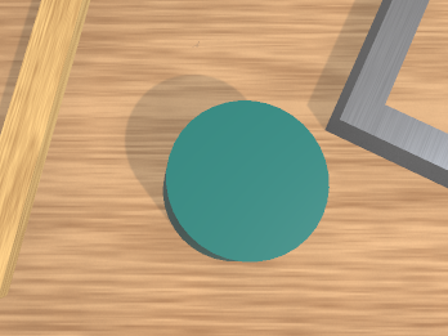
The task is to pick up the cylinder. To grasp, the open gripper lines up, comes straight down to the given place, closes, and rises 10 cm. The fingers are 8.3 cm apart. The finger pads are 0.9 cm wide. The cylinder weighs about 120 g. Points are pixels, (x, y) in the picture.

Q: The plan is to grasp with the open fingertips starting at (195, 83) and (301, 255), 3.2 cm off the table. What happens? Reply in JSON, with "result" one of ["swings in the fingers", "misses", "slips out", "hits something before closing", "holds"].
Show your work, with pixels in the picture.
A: Way in: clear.
The fingers overlap it by 0.7 cm from their tips.
Width at the pads: 6.4 cm
Once gripped, the pads press on it head-on.
Weight: about 120 g
Center of mass: (238, 185), 0.4 cm horizontally from the middle of where it's gripped
The pads can hold that.
Answer: {"result": "holds"}
